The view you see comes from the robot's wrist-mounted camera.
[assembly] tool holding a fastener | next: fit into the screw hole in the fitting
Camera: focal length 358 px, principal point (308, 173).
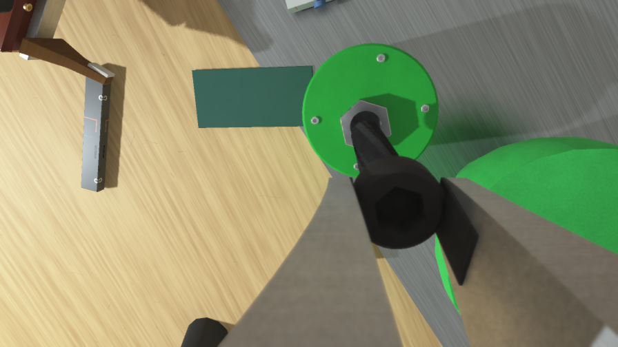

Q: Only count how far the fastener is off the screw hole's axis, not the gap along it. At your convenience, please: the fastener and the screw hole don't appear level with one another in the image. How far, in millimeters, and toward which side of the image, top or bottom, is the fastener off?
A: Toward the bottom, 2.5 mm
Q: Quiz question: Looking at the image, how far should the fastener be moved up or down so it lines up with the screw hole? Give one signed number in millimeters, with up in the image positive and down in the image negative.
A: +2.5 mm
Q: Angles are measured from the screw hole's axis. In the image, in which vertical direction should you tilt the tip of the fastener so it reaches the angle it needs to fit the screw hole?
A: Down
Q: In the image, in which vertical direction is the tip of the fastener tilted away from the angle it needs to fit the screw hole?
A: Up
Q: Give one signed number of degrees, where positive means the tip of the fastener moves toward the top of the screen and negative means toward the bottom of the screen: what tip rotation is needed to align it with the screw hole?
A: -3
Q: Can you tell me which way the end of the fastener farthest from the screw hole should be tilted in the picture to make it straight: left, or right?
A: Left
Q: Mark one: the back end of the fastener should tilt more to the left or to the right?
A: left
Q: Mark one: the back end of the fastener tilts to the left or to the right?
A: right
